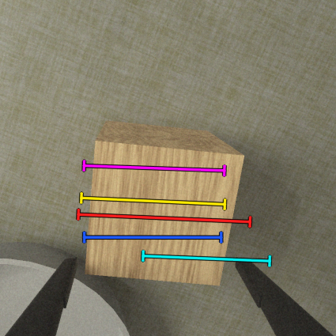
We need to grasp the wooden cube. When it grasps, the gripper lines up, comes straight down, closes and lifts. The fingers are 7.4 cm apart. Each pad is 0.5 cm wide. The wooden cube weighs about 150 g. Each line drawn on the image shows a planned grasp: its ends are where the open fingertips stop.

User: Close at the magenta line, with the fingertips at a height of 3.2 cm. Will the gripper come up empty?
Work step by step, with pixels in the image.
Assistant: Open fingertips: (84, 165) and (224, 170)
Way in: clear.
The fingers overlap it by 3.1 cm from their tips.
Width at the pads: 6.2 cm
Once gripped, the pads press on it head-on.
Weight: about 150 g
Center of mass: (155, 191), 1.3 cm horizontally from the middle of where it's gripped
The pads can hold that.
Answer: No
